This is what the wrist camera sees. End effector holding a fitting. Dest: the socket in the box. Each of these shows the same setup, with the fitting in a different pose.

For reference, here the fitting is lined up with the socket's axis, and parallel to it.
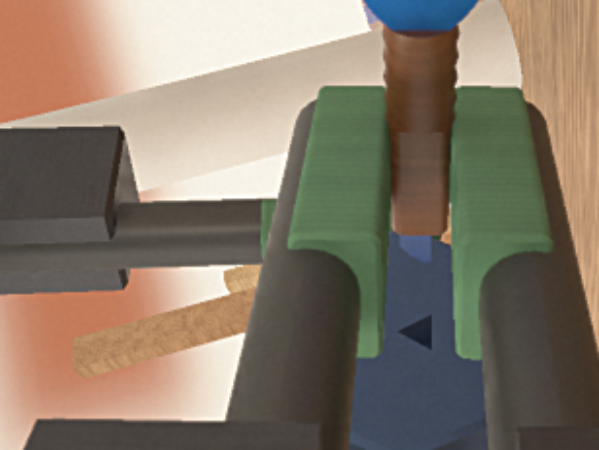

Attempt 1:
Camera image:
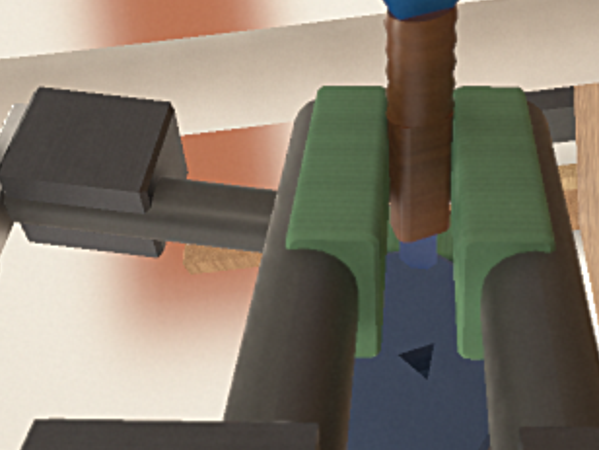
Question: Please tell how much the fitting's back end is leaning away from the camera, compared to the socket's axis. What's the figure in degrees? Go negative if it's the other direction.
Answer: 8

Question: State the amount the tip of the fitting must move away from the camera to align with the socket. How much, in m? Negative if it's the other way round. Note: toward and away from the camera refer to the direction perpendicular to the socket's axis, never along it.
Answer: -0.0030
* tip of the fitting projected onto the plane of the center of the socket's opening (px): x=421, y=340
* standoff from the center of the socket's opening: 0.0238 m

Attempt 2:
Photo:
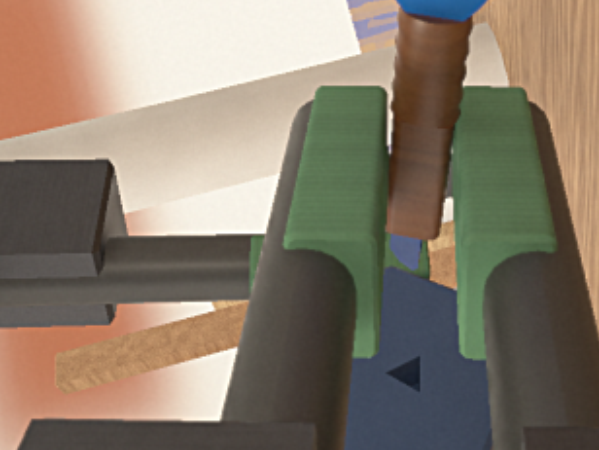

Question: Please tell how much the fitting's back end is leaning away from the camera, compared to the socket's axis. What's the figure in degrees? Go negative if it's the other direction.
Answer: 3

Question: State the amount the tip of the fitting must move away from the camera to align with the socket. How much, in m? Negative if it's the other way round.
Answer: -0.0030
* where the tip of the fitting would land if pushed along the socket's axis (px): x=407, y=355
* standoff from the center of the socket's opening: 0.0255 m

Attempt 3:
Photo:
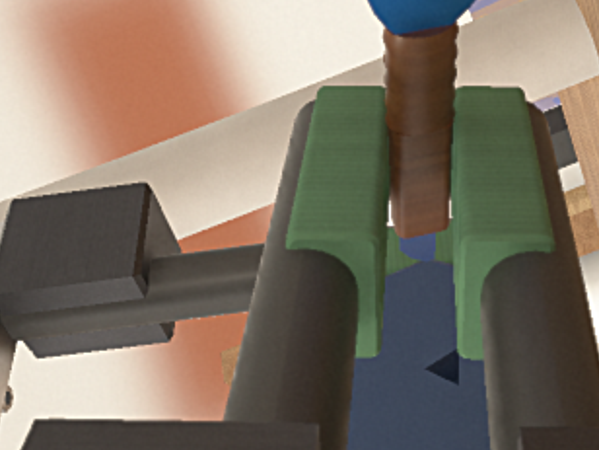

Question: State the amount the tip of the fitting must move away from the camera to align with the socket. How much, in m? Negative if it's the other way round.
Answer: -0.0057
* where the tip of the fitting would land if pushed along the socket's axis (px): x=443, y=332
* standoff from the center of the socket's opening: 0.0219 m

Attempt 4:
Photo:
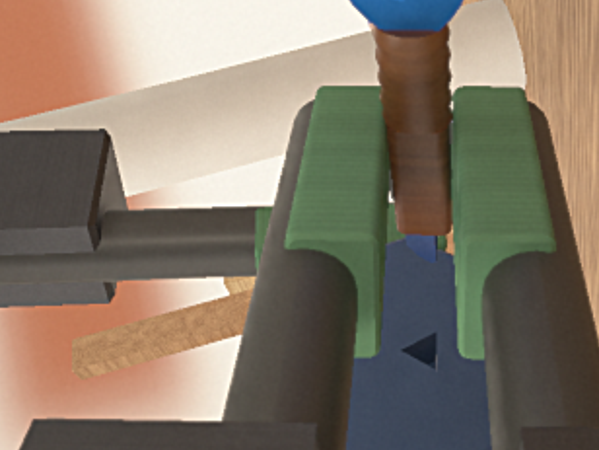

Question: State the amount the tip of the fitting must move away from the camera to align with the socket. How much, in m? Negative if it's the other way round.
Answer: -0.0071
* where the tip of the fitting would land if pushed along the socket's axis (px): x=427, y=307
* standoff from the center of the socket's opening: 0.0137 m

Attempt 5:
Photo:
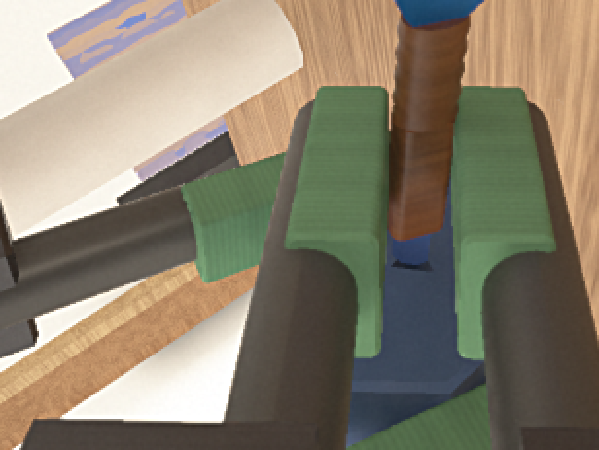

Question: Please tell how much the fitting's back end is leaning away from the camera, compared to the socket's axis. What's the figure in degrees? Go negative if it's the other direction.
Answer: 2

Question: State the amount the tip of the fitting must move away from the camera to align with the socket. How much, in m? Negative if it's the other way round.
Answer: 0.0014
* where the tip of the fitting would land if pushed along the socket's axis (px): x=409, y=267
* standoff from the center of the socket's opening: 0.0018 m

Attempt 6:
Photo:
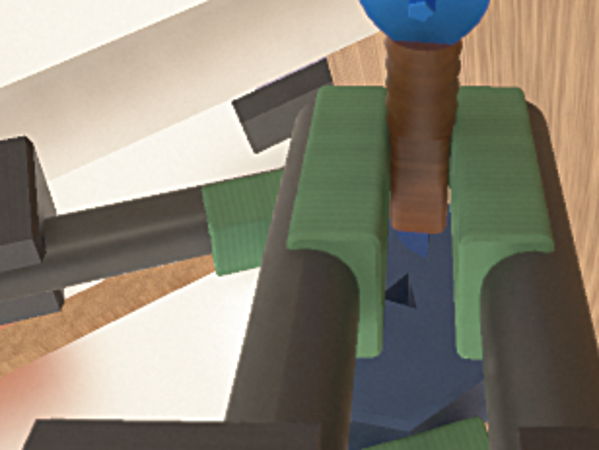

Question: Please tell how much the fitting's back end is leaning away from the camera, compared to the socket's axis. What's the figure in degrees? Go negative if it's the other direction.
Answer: 0

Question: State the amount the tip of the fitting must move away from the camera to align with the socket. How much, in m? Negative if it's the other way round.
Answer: -0.0012
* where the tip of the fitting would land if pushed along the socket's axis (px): x=416, y=285
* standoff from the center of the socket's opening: 0.0107 m

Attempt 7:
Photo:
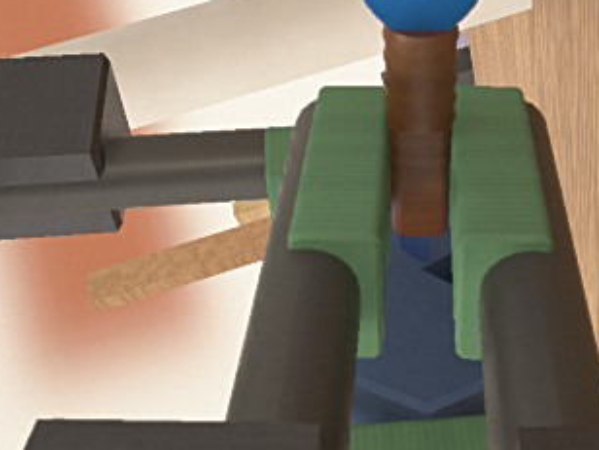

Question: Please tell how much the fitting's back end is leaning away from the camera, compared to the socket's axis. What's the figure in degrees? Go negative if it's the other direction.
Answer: 4

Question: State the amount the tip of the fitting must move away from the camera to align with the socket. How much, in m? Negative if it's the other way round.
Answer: -0.0016
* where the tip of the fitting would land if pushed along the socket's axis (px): x=420, y=258
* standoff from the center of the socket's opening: 0.0007 m
